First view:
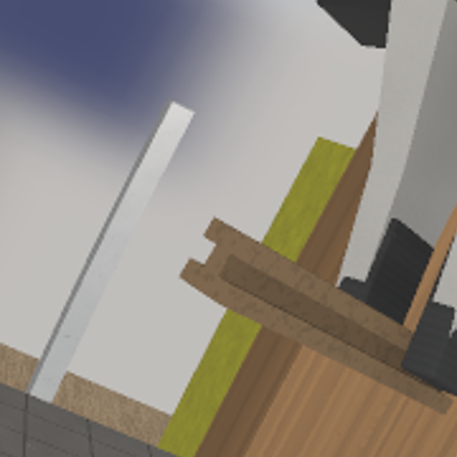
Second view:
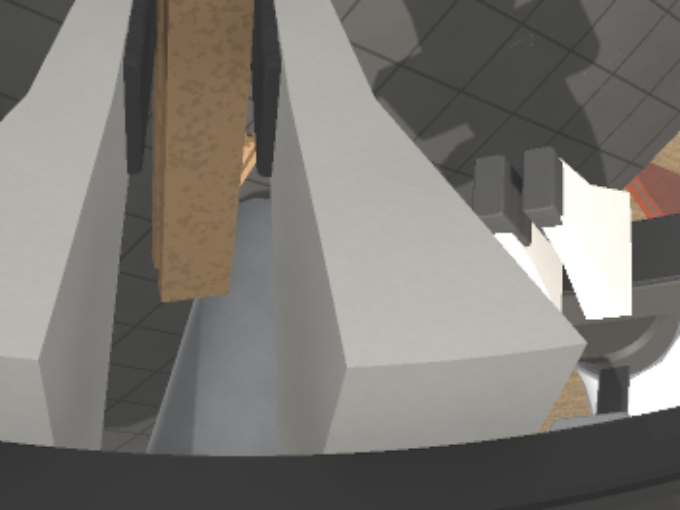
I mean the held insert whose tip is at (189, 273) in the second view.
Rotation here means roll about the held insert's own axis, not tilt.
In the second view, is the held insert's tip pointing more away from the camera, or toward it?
Away

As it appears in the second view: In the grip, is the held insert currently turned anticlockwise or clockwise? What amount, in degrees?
Anticlockwise, 12°

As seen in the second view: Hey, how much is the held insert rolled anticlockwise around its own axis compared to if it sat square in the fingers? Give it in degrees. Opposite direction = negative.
+12

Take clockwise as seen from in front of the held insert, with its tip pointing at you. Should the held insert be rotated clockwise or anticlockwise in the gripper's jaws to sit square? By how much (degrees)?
Anticlockwise, 12°

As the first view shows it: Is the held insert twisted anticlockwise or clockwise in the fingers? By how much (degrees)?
Clockwise, 12°
